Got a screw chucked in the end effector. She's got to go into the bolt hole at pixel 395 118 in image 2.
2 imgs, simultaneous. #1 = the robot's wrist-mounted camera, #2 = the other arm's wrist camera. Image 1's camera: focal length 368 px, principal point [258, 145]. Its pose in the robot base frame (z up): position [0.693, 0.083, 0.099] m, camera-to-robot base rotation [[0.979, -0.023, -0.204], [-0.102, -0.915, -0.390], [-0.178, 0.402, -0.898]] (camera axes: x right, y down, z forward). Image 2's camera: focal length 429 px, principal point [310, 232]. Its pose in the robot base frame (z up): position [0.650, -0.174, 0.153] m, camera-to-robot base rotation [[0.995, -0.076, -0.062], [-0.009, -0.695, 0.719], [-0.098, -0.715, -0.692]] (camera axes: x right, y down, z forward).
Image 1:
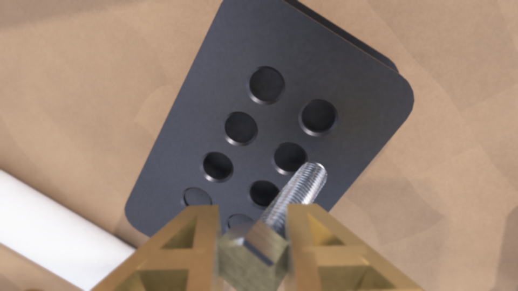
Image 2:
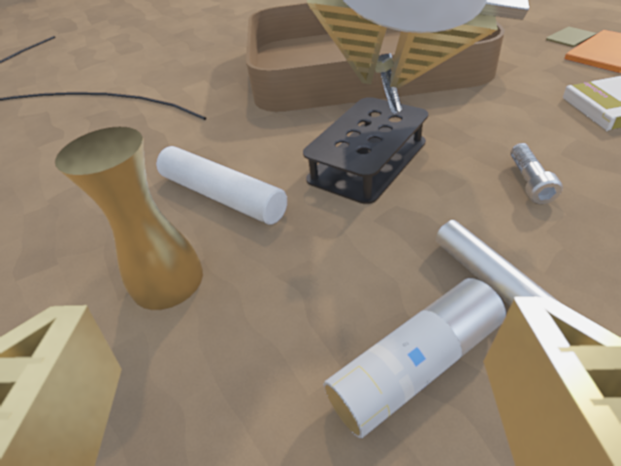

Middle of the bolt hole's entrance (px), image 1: [318, 118]
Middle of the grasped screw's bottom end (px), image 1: [313, 173]
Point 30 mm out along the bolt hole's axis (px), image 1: [311, 185]
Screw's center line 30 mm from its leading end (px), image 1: [247, 265]
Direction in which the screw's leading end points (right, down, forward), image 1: [0.44, -0.37, 0.82]
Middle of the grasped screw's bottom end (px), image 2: [396, 110]
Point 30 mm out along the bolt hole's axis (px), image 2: [397, 68]
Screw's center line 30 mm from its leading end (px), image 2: [382, 60]
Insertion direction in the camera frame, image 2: [0.10, 0.71, 0.69]
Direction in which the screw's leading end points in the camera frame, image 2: [0.36, 0.68, 0.63]
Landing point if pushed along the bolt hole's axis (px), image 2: [395, 125]
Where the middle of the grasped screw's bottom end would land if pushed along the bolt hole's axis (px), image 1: [315, 153]
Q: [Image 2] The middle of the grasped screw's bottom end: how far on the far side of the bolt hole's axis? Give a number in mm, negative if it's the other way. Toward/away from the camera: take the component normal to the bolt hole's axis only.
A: -8.8
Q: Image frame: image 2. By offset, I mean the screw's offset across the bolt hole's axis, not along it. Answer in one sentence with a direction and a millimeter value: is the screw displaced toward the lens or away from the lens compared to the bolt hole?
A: It is displaced 8.8 mm toward the lens.
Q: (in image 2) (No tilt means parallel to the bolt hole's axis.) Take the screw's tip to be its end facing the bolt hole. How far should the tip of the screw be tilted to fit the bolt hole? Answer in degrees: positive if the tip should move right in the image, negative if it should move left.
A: -16°
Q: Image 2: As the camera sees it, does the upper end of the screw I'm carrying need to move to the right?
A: Yes
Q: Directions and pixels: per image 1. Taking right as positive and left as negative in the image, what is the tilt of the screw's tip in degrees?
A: 16°
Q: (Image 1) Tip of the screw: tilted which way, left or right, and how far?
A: 16° to the right
